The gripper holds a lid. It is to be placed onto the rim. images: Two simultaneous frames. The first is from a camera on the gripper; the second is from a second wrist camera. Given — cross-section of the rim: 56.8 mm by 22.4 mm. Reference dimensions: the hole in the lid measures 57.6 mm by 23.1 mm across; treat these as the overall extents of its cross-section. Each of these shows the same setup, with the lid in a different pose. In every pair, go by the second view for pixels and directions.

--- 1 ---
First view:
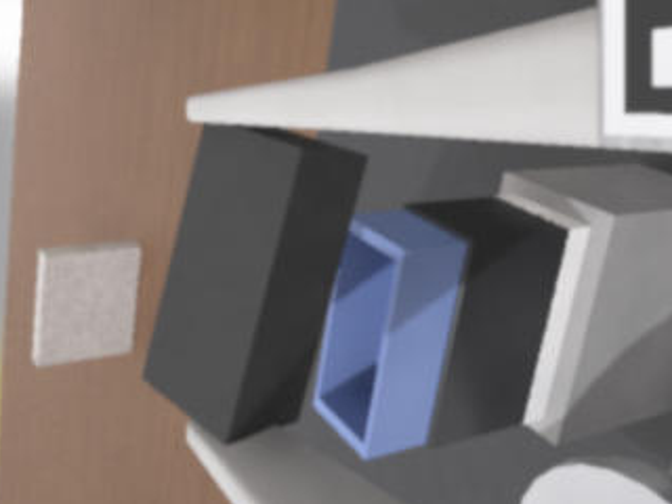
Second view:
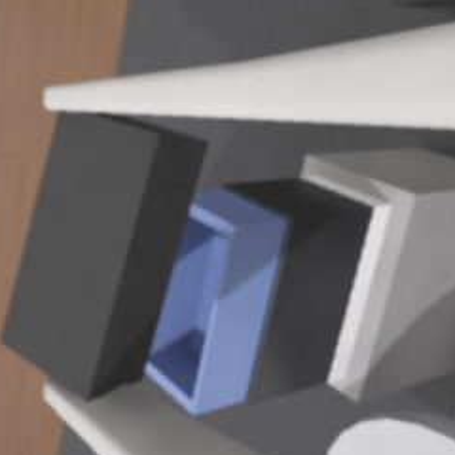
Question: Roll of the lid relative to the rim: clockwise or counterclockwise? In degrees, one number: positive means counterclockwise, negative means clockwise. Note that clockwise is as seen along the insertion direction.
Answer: 2
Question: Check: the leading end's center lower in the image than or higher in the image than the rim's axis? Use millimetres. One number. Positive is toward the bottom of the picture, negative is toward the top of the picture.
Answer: -17.7
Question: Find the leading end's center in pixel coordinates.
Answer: (128, 241)
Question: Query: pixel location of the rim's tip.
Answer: (183, 302)

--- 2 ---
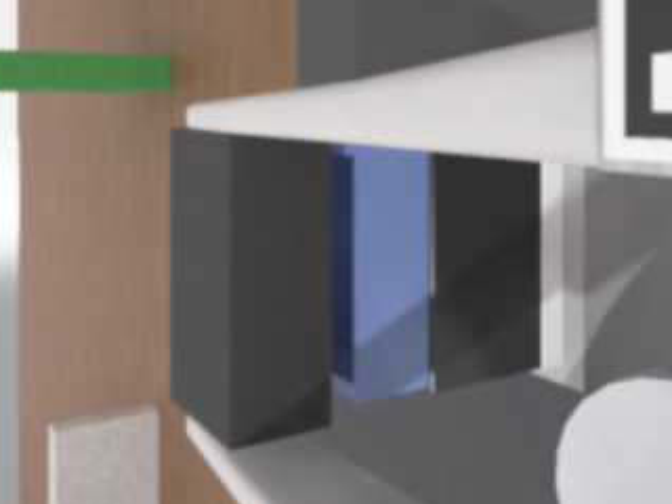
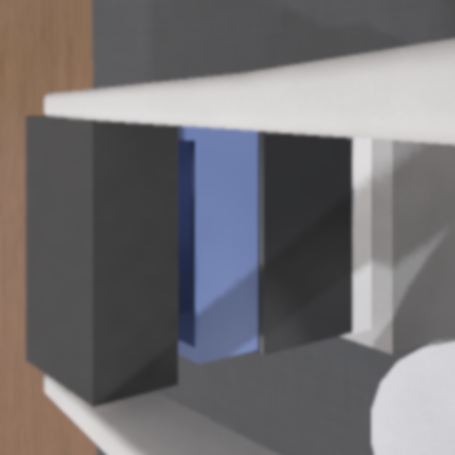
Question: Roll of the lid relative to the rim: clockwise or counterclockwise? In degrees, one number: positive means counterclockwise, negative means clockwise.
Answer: 0
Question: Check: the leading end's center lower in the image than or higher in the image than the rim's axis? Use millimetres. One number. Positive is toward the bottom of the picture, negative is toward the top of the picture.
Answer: 0.0
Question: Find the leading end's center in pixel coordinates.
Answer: (138, 239)
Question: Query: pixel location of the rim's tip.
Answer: (165, 236)

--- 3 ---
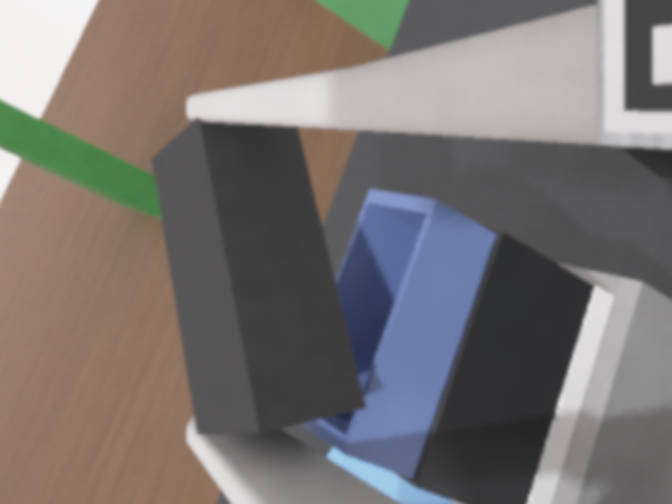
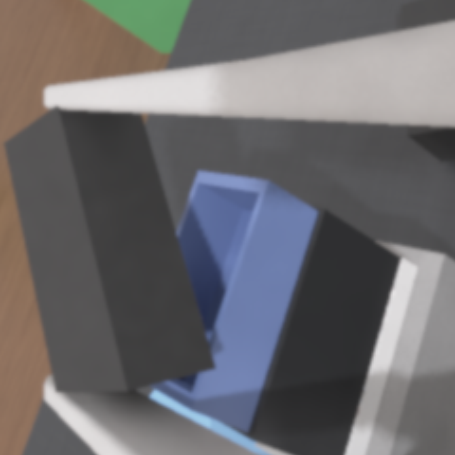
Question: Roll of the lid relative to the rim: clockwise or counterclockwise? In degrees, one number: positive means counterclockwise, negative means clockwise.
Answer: 23
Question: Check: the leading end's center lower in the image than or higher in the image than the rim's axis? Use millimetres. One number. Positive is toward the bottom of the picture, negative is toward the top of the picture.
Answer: -2.6
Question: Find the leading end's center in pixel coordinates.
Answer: (138, 238)
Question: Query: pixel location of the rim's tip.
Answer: (195, 279)

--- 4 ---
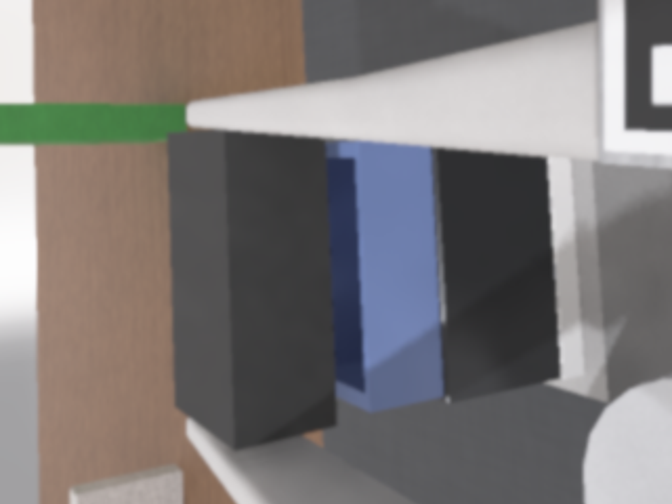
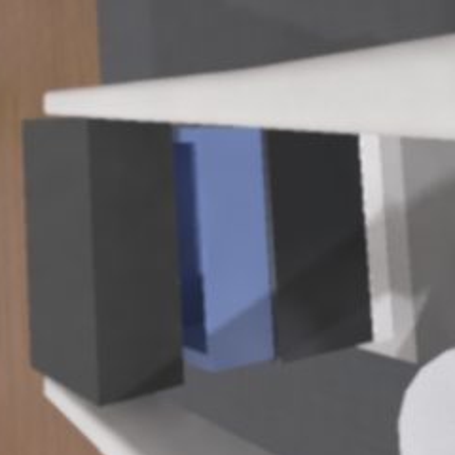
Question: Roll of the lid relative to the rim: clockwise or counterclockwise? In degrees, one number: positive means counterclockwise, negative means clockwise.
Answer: -1
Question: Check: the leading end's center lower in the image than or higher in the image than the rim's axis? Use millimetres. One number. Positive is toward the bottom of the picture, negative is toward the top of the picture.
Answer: -1.4
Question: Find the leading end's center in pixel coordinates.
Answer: (138, 239)
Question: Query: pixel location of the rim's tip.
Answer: (172, 241)

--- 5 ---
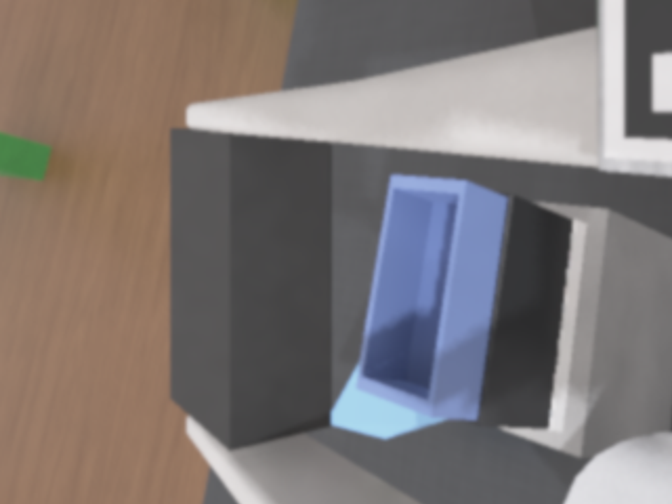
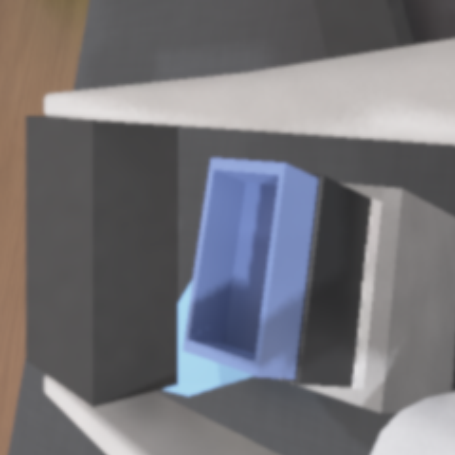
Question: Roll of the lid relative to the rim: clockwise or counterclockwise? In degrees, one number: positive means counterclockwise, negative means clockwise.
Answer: -2
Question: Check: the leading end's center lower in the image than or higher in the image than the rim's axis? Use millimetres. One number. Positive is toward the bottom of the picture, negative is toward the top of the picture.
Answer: 1.2
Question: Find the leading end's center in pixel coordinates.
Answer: (138, 239)
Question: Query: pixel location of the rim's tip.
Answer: (232, 259)

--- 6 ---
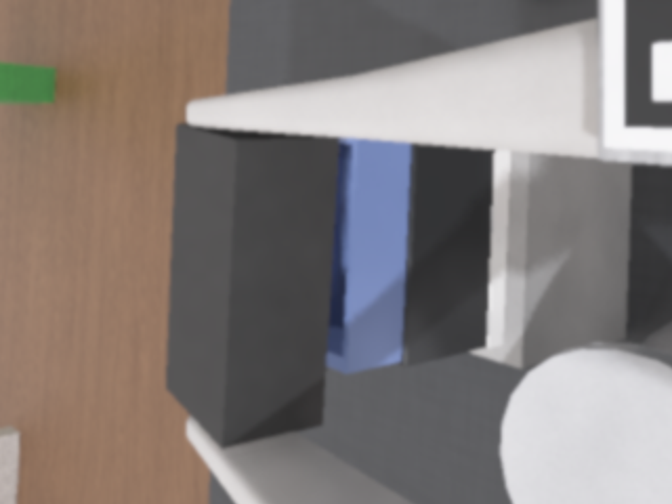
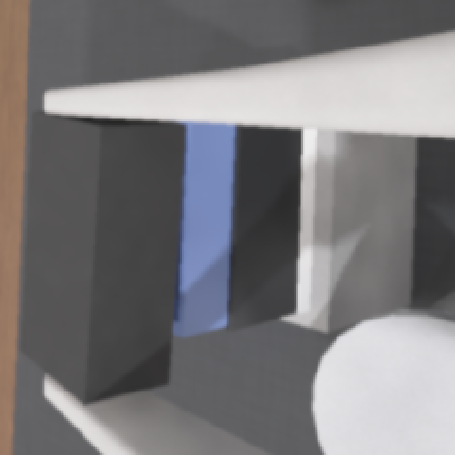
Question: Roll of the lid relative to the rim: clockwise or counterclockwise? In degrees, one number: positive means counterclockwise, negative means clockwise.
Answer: -5
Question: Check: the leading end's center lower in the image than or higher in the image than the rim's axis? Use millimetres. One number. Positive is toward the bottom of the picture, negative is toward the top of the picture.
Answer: 4.6
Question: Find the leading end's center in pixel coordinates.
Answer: (138, 239)
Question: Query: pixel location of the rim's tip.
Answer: (151, 219)
